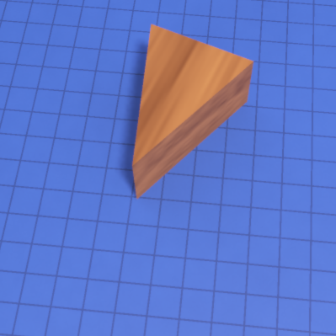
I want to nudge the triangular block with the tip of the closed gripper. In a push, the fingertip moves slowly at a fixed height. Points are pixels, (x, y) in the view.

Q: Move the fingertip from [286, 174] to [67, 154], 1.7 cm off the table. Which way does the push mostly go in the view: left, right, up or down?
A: left

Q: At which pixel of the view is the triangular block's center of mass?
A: [179, 101]

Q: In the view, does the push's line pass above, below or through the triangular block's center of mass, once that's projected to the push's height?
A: Below it

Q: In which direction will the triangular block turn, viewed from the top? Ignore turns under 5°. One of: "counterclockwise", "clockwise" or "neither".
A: clockwise
